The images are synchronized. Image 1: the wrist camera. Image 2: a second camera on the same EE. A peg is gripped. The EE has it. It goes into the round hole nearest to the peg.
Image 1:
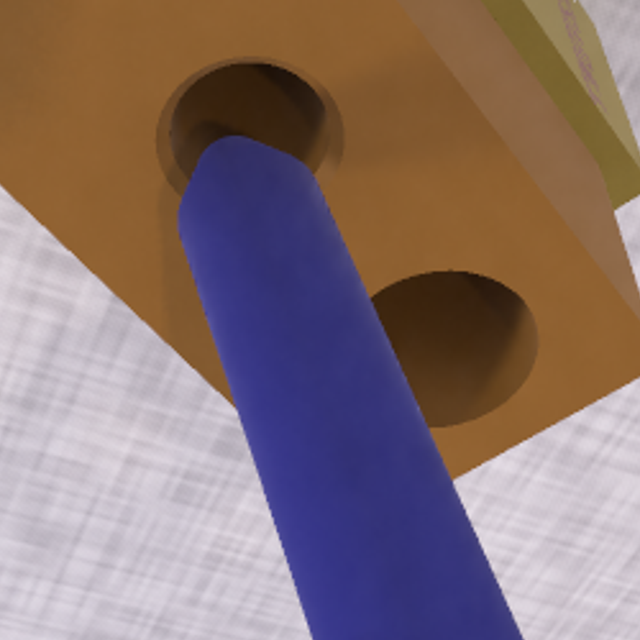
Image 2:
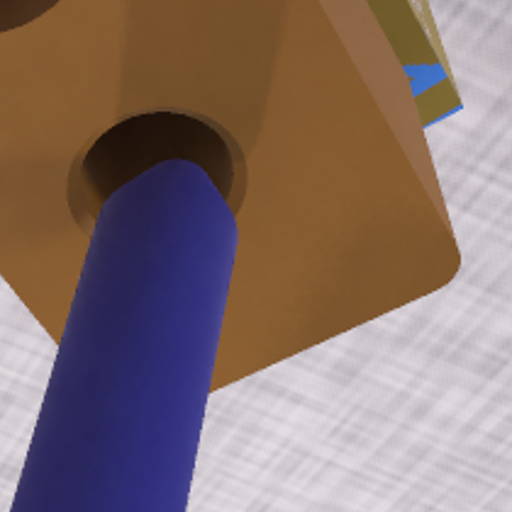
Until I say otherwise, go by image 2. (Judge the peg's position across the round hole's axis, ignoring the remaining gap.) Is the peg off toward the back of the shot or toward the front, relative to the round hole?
Toward the front
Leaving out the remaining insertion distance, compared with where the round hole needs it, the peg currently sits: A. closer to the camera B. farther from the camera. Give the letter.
A
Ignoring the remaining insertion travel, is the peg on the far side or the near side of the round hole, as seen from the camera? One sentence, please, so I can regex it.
It is on the near side.
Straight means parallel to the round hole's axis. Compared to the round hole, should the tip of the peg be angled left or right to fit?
Left.
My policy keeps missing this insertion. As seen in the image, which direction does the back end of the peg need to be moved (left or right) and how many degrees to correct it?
Right, 10 degrees
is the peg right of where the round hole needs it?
yes
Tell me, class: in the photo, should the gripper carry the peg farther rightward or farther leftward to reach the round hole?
It should carry it farther leftward.
